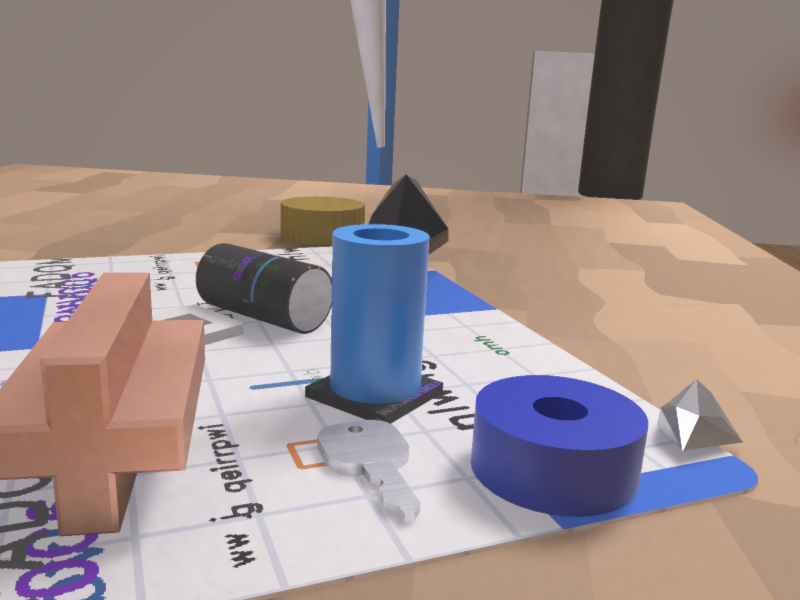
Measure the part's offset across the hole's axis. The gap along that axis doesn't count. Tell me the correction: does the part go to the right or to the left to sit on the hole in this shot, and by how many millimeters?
To the right, 0.9 millimeters

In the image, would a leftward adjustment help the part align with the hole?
No

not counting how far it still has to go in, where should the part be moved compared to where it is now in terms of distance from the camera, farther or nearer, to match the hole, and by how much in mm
farther, 2.1 mm

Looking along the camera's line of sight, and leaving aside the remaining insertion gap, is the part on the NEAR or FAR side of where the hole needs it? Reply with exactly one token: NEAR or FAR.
NEAR

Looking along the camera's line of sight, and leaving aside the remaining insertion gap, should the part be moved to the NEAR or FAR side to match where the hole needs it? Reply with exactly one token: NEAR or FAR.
FAR

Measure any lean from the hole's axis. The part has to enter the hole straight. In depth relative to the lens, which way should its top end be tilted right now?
Toward the lens

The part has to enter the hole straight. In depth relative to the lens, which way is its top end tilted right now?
Away from the lens

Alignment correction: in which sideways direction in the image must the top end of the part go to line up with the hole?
Right
